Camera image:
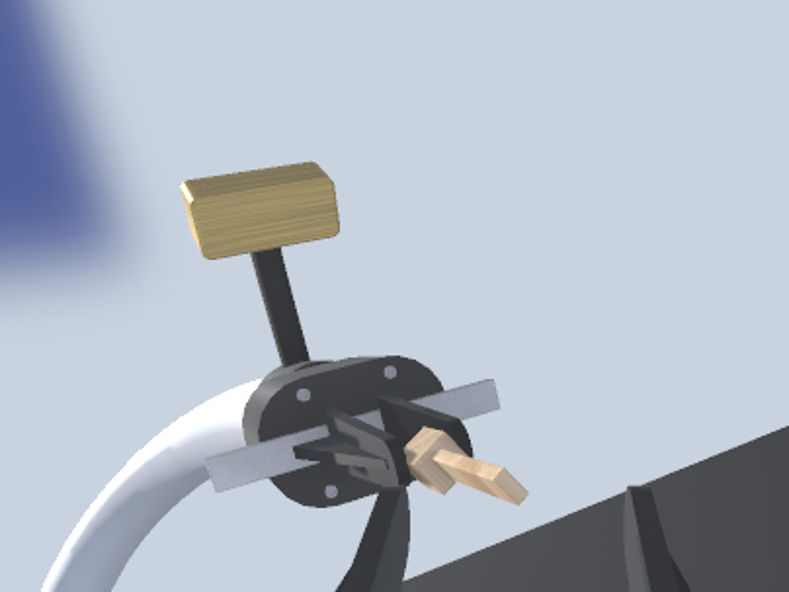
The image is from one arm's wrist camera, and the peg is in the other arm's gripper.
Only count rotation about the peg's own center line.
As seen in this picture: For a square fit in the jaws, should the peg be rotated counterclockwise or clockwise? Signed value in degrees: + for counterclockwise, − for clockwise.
-30
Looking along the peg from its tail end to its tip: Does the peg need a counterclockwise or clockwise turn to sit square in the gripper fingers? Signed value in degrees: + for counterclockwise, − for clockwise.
30
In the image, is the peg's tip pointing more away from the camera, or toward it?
toward
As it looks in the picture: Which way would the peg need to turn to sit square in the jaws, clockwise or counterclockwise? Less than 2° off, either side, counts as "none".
clockwise
